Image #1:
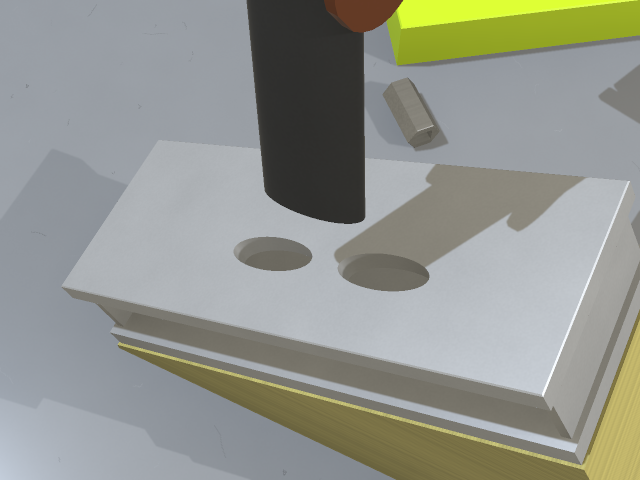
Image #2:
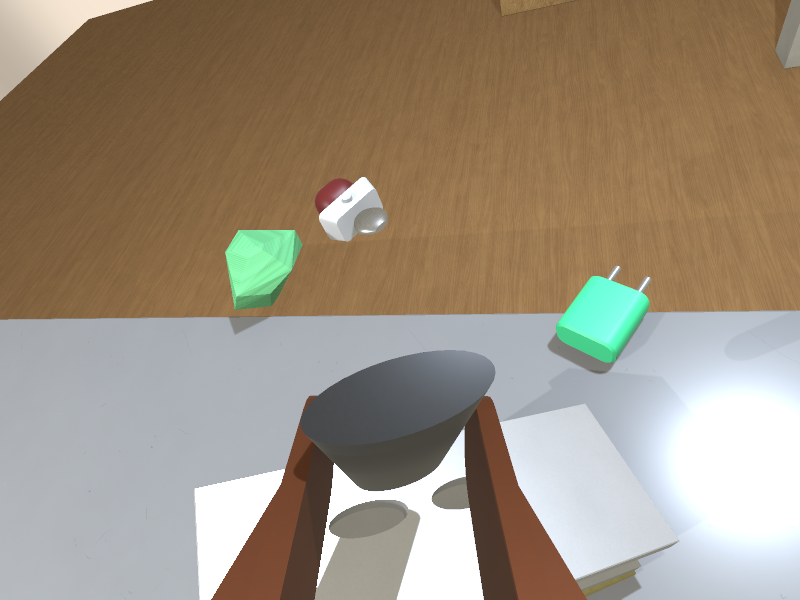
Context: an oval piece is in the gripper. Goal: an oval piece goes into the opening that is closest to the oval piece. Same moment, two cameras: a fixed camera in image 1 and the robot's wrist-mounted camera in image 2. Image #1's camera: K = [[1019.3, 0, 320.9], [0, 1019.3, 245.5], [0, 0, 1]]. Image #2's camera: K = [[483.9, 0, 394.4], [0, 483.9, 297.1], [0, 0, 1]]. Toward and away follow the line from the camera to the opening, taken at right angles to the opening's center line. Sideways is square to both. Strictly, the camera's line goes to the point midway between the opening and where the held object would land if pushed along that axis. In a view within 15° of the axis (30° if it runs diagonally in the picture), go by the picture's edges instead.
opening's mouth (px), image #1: [382, 271]
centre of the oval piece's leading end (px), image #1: [313, 202]
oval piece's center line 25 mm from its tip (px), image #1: [309, 125]
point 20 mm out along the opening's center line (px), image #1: [354, 230]
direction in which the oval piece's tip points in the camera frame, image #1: [0.04, 0.73, 0.68]
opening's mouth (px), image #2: [369, 518]
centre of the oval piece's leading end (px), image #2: [399, 468]
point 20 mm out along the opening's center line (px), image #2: [378, 494]
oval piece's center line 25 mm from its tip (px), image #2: [399, 458]
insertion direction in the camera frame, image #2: [-0.18, 0.72, 0.67]
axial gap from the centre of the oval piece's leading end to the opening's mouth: 33.3 mm
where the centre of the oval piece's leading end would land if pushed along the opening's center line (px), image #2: [382, 510]
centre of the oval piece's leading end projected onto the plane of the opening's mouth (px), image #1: [363, 273]
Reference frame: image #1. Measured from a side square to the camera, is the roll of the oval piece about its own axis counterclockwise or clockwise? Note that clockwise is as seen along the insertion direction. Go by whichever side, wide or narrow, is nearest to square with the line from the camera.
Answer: clockwise
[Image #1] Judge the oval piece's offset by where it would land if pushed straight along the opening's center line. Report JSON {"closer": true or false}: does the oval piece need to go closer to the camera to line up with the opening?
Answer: {"closer": true}
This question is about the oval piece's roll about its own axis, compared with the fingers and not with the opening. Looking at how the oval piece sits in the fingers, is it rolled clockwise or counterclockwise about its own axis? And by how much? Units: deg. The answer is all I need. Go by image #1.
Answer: 18° counterclockwise
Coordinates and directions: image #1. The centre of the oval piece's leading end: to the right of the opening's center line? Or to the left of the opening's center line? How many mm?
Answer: 4.7 mm left
